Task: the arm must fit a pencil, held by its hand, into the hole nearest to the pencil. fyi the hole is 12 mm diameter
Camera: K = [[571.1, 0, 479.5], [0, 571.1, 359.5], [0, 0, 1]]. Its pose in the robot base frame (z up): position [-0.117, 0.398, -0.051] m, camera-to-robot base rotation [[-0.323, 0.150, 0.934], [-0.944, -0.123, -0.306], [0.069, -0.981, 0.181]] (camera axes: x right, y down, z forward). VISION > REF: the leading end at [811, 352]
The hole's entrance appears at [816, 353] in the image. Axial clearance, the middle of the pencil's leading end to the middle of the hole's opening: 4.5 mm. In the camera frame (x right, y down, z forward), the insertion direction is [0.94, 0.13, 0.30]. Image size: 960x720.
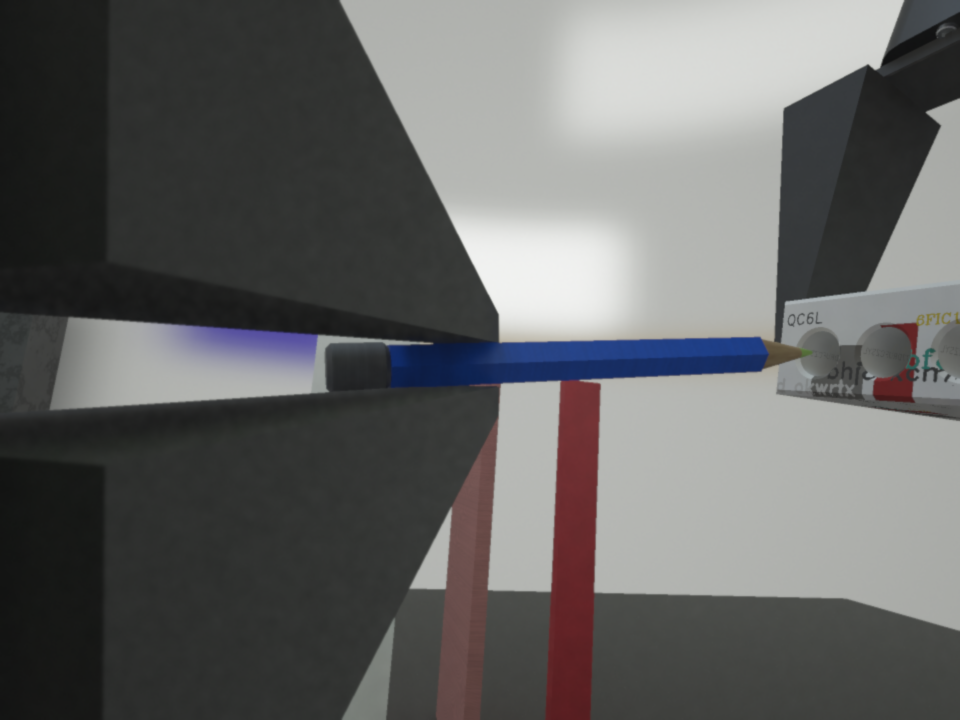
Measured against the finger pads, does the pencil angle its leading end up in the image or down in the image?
up
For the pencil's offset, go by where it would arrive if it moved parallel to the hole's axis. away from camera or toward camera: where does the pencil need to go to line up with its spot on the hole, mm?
away from camera, 2.4 mm
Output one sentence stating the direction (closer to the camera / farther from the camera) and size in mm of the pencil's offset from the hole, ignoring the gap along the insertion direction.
The pencil is 2.4 mm closer to the camera.
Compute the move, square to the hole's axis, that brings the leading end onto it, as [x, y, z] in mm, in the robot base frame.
[2.2, 0.0, 0.8]
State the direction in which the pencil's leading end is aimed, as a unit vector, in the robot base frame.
[-0.03, -0.99, 0.15]
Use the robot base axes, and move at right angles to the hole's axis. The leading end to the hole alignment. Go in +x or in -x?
+x
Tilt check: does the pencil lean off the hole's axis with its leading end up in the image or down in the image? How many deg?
9.3° up
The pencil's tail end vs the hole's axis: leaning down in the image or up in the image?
down
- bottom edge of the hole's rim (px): [811, 375]
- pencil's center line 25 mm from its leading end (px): [731, 355]
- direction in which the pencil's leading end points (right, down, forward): [0.95, -0.03, 0.30]
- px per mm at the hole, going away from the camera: 3.2
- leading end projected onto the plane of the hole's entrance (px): [824, 354]
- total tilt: 9.4°
